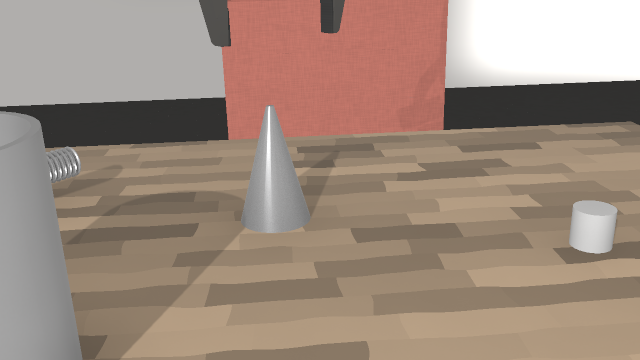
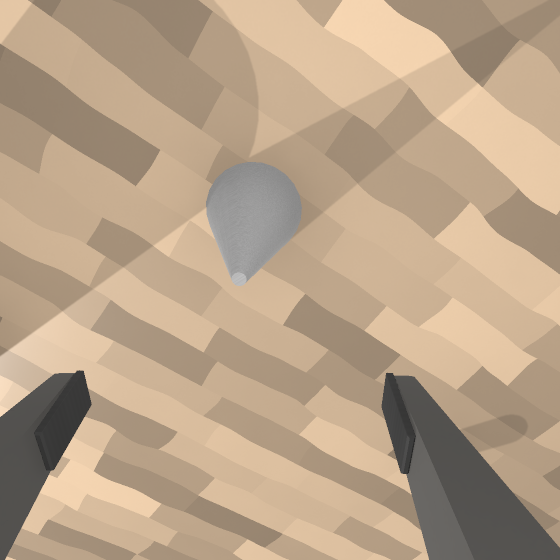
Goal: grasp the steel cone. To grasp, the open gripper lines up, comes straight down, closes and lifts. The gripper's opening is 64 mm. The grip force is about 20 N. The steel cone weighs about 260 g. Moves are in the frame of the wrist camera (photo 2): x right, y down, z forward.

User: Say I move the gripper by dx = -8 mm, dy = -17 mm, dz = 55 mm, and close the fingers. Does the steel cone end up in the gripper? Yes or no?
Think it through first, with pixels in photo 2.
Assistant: Open fingertips: [136, 298] and [321, 300]
Their height above the table: 47 mm
Way in: clear.
Between the pads: nothing. They close 5 mm to the side of it.
Answer: No

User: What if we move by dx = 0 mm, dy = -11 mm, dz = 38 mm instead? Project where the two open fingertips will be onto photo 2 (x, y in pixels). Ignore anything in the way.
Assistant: [144, 321] and [353, 323]

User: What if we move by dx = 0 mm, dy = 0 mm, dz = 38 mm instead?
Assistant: [143, 356] and [353, 357]

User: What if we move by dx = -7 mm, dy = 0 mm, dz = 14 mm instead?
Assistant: [86, 373] and [343, 375]
